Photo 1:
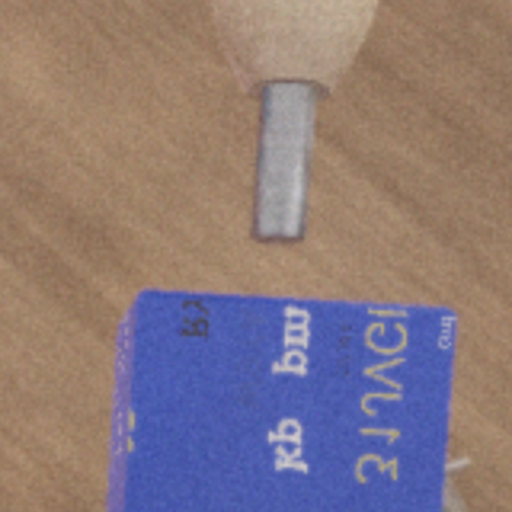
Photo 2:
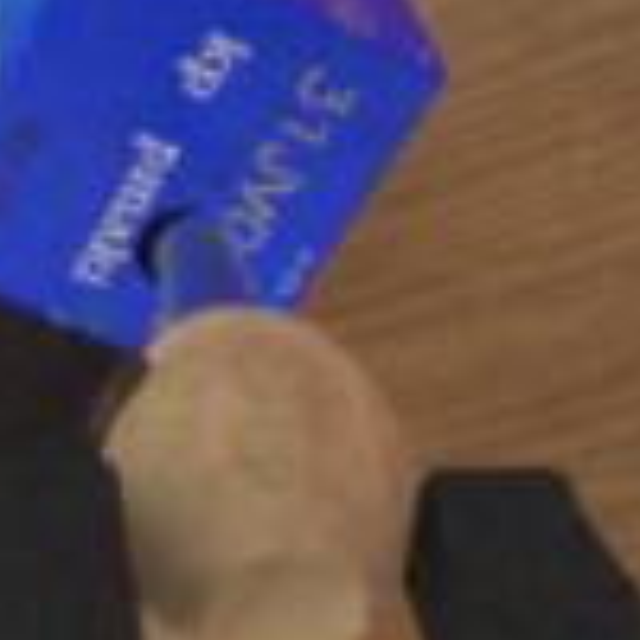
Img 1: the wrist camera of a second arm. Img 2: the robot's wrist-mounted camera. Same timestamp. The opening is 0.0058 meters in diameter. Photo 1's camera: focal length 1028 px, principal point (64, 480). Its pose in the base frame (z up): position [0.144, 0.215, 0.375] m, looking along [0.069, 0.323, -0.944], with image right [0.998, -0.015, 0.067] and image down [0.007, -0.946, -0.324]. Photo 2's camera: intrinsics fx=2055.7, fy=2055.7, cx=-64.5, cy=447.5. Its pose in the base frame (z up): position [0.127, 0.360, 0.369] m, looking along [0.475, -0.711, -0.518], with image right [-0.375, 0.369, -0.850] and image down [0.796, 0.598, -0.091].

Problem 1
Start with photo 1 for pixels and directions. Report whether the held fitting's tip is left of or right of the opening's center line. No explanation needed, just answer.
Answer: left
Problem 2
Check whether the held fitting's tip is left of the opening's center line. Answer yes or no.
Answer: yes
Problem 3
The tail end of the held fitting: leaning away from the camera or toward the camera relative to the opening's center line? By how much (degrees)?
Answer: 0°
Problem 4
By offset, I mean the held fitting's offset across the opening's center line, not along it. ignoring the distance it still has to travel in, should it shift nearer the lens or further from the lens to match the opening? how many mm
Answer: further from the lens, 2.3 mm
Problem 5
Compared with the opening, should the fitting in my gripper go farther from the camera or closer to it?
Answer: It should go farther from the camera.
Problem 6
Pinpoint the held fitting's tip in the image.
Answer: (277, 239)
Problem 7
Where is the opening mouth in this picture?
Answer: (305, 321)
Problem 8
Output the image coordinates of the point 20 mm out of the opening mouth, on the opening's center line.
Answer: (319, 114)
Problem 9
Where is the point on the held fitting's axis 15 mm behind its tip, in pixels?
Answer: (288, 81)
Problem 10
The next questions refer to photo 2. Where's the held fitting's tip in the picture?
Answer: (198, 250)
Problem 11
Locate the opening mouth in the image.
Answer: (179, 248)
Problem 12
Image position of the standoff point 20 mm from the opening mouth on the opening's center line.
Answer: (216, 414)
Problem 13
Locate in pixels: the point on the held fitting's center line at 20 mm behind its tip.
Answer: (240, 428)
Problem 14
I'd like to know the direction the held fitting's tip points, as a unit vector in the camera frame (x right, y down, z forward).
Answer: [-0.01, -0.56, 0.83]
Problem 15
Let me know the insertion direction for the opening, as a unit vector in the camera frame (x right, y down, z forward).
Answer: [-0.01, -0.56, 0.83]
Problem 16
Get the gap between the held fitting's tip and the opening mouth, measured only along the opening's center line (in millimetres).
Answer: 7.4 mm
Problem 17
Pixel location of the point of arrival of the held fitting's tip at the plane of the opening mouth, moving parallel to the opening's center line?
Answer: (185, 195)
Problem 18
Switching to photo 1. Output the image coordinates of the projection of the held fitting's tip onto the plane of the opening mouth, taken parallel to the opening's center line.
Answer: (272, 317)
